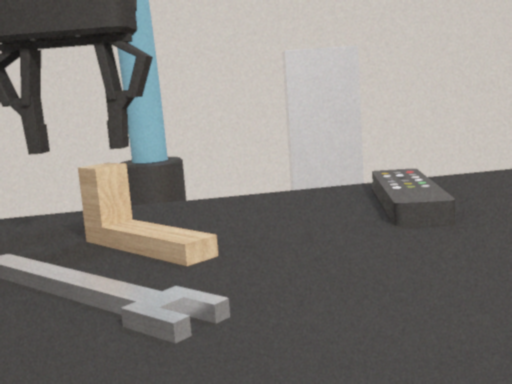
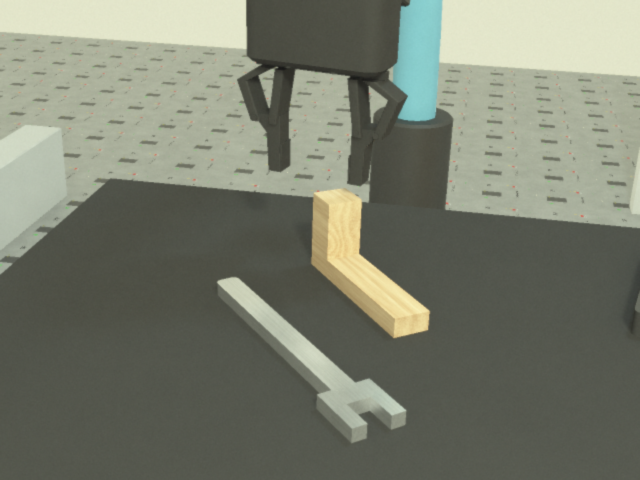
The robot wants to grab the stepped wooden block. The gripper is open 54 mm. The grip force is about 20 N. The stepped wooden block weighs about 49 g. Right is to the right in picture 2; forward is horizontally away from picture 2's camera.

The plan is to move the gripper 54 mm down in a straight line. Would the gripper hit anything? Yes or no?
Yes
